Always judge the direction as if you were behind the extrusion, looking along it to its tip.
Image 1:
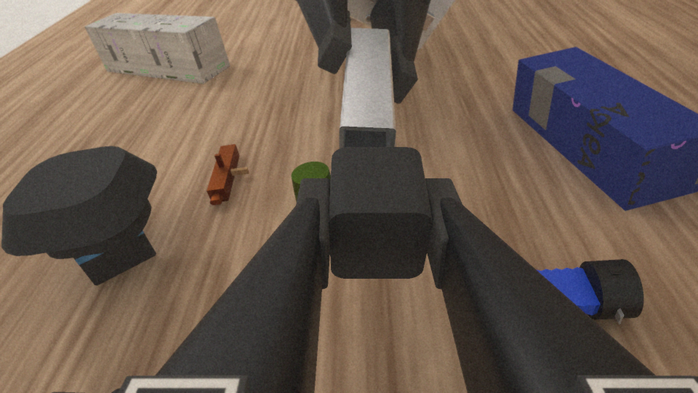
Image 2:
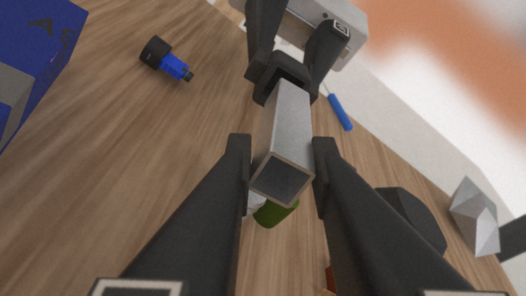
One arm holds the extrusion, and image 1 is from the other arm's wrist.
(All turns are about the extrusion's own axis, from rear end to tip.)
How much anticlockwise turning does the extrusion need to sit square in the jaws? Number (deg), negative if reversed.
27

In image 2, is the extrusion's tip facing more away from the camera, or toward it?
Away

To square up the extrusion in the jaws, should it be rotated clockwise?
No
